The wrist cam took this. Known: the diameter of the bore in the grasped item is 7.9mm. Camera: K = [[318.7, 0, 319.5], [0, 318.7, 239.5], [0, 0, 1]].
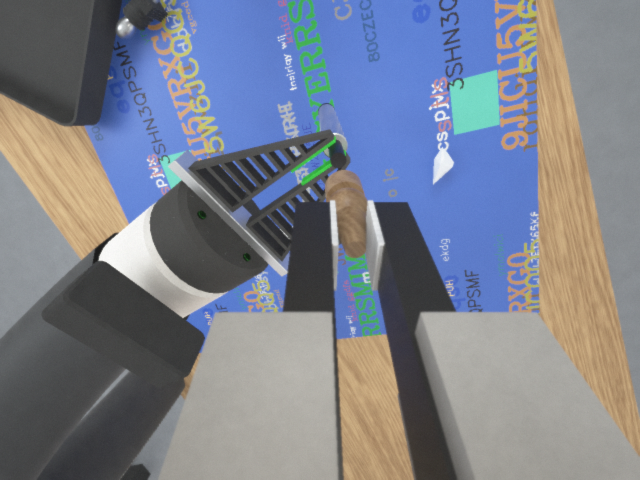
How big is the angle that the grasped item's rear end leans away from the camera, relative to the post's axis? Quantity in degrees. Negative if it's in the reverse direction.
5
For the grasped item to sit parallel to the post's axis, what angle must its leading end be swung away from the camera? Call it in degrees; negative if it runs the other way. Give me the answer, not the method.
5
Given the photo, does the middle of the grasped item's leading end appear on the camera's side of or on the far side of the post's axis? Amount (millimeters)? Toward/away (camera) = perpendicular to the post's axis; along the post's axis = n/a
3.8 mm to the far side
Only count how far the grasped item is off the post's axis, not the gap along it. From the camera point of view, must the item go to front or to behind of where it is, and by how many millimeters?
To front, 3.8 mm
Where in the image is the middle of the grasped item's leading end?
(343, 186)
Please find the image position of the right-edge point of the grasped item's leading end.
(361, 182)
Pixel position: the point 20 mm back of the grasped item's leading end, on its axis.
(348, 212)
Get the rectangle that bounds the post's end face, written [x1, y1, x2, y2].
[330, 152, 346, 168]
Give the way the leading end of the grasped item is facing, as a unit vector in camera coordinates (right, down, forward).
[-0.03, -0.59, 0.81]
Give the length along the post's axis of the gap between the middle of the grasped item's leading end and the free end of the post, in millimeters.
22.3
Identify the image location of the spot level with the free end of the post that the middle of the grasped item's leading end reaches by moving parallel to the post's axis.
(338, 168)
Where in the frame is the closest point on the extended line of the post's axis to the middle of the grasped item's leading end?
(342, 177)
